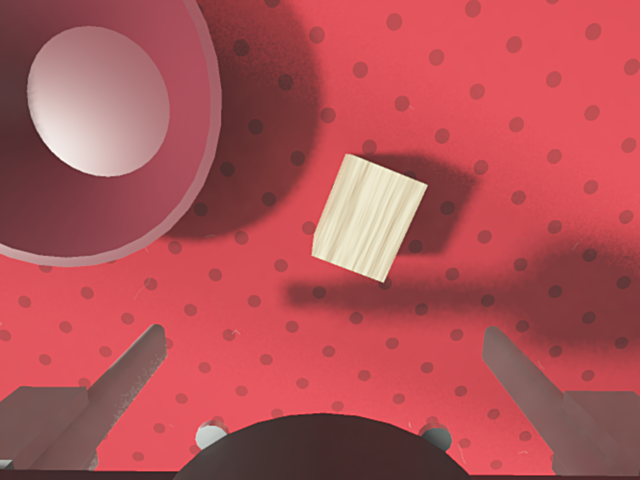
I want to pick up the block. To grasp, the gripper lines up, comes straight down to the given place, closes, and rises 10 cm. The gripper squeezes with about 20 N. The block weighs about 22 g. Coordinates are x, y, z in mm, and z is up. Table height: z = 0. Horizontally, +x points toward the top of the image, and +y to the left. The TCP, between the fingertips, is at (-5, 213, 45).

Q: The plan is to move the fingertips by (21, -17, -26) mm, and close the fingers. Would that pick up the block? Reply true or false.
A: false

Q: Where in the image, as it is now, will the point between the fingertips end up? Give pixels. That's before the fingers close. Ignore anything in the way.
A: (365, 262)

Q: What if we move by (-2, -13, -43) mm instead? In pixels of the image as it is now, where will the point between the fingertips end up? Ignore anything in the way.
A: (353, 298)

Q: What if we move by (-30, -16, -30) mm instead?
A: (360, 369)

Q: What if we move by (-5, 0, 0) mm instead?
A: (323, 354)

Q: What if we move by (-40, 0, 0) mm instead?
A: (323, 438)

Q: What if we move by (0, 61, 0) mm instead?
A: (148, 340)
